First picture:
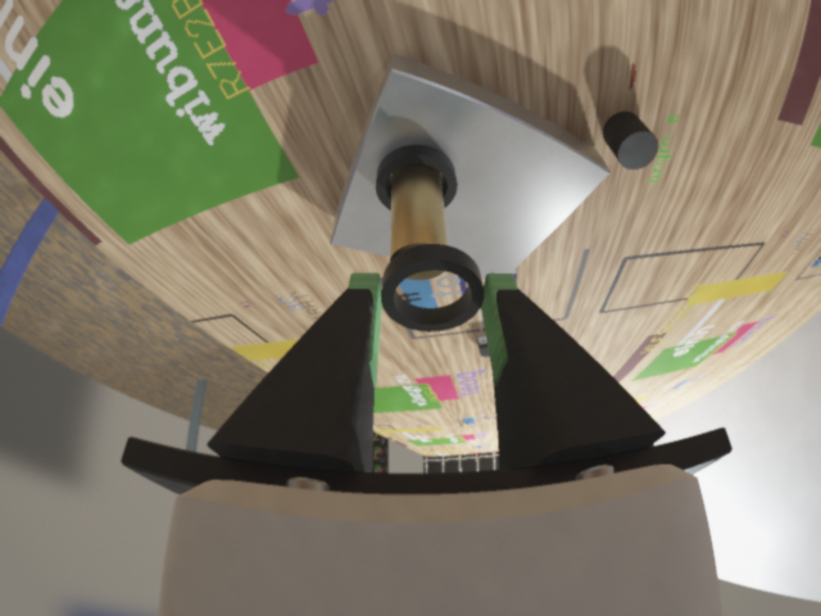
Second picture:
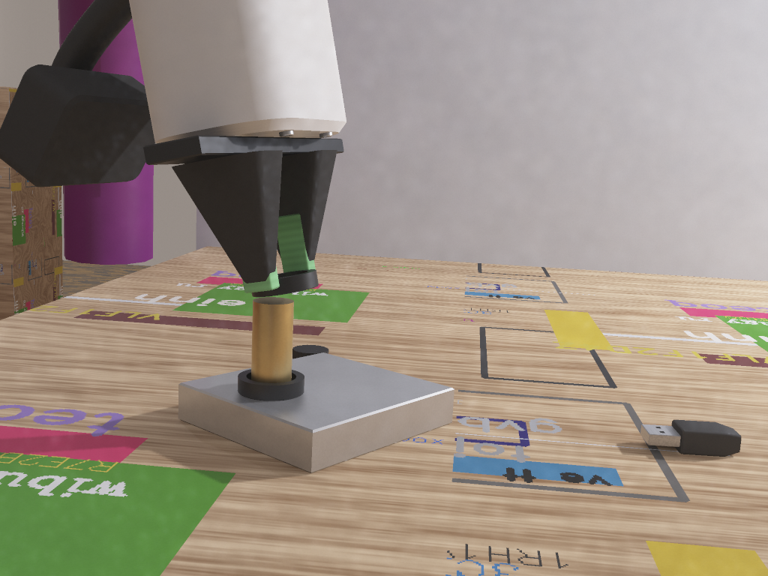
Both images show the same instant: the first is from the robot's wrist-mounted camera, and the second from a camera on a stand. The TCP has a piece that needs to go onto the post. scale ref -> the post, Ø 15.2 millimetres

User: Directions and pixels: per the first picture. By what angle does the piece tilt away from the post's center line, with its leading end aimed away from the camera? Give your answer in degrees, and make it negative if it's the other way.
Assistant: 12

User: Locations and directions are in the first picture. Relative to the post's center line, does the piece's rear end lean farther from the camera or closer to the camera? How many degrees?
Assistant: closer, 12 degrees

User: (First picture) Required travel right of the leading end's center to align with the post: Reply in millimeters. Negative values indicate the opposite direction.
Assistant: -2.8

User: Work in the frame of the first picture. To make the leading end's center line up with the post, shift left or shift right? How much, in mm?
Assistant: left, 2.8 mm

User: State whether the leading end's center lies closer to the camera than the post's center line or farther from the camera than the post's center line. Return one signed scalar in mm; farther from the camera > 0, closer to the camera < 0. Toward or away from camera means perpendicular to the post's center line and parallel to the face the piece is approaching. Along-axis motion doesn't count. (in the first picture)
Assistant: 3.6

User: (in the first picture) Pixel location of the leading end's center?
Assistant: x=431, y=282

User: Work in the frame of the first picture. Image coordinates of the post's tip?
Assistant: x=419, y=263

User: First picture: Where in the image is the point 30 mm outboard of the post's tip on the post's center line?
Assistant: x=424, y=378

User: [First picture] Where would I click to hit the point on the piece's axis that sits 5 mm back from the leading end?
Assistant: x=432, y=296

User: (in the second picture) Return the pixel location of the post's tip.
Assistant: x=273, y=300

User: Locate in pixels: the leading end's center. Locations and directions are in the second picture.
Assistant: x=285, y=290

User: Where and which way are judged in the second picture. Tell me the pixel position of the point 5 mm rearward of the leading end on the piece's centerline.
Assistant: x=283, y=277

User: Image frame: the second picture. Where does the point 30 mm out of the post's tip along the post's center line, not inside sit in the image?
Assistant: x=275, y=220

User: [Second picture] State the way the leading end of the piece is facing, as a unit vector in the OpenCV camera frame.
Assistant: [0.15, 0.98, 0.11]

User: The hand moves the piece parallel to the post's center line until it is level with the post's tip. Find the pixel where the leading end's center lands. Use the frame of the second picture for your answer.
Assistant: x=285, y=300

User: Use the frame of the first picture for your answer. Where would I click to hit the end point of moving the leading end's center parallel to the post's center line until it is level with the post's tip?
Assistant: x=431, y=271

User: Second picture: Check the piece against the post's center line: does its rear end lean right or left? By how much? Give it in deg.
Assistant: left, 11 degrees

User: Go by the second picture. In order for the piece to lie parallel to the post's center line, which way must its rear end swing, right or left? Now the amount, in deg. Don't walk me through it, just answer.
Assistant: right, 11 degrees

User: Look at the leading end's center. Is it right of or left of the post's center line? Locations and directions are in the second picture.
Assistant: right

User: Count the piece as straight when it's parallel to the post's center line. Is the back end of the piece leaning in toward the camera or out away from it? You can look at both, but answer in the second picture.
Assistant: away

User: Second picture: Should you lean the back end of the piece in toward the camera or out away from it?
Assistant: toward
